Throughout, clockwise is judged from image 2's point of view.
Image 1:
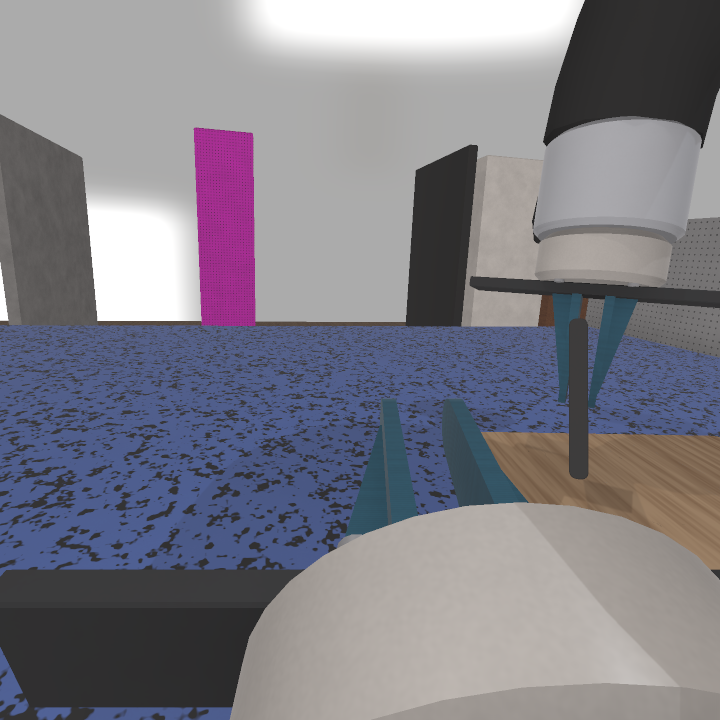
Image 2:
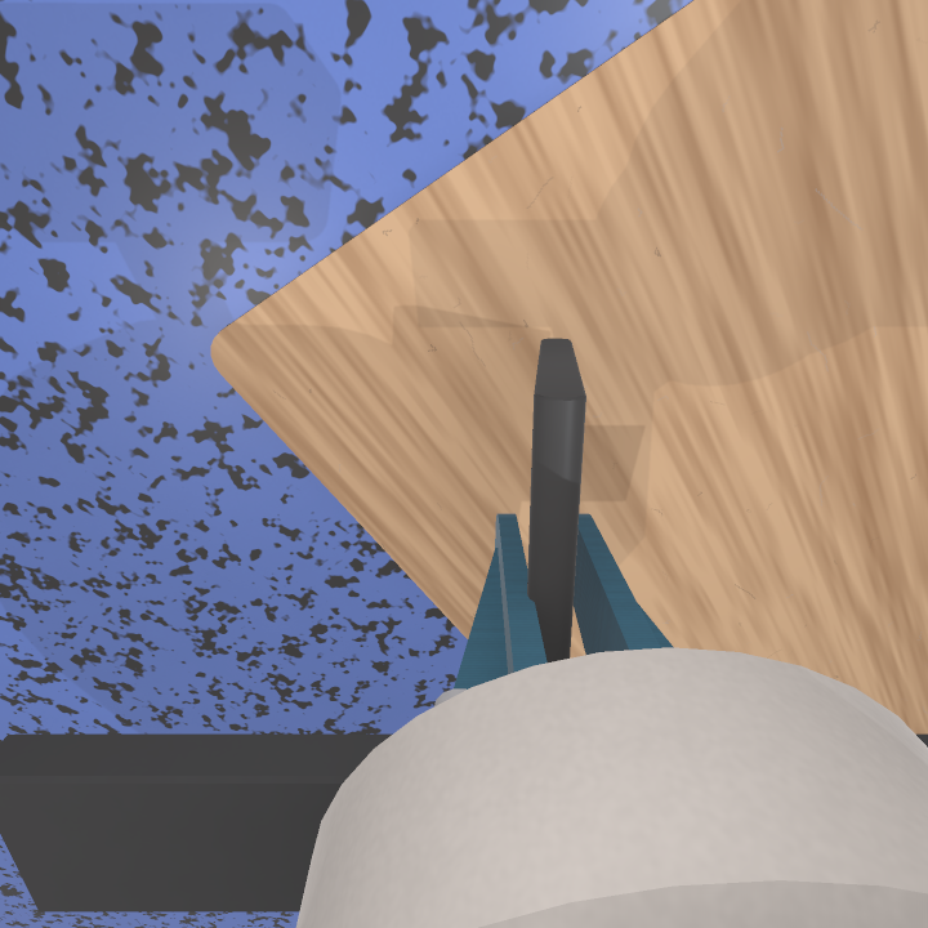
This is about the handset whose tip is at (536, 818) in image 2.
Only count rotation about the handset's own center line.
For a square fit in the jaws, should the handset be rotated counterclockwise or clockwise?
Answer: Counterclockwise
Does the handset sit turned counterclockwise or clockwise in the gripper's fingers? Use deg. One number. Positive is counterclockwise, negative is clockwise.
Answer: -8
